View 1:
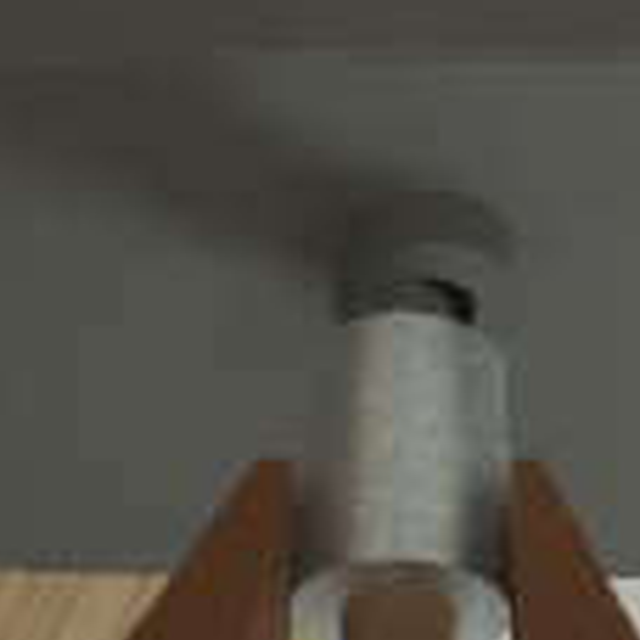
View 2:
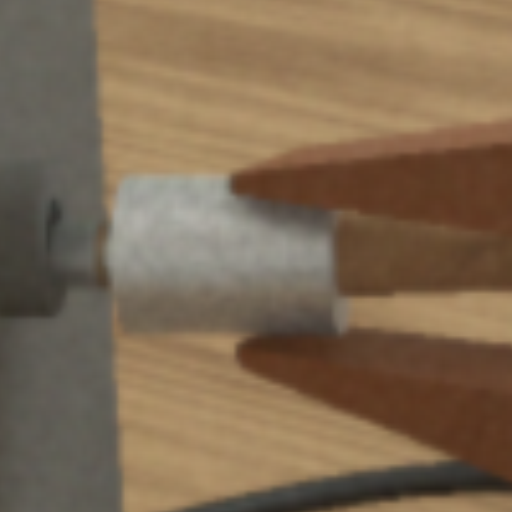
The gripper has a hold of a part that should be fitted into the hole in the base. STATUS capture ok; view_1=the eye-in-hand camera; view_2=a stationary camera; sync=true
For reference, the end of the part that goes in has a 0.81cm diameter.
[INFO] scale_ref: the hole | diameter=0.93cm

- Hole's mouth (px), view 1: (431, 309)
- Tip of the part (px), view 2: (55, 256)
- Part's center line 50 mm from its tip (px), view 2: (459, 255)
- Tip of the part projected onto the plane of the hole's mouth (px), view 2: (54, 256)
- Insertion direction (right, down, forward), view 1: [-0.01, -0.67, 0.74]
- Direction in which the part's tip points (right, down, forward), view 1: [-0.01, -0.67, 0.74]
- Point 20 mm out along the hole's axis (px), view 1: (428, 473)
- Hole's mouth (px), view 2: (54, 236)

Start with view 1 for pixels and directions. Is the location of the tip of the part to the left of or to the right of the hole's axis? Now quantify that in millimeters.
Left, 2 mm

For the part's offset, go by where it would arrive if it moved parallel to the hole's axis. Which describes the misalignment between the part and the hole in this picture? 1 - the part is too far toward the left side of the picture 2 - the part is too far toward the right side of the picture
1
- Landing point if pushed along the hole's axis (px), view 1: (408, 305)
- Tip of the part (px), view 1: (408, 306)
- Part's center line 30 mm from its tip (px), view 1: (401, 563)
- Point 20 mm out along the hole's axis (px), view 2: (214, 236)
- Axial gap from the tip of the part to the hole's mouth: 0 mm

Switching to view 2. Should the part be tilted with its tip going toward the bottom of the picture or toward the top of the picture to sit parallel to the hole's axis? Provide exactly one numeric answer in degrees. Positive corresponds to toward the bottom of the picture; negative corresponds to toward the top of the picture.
0
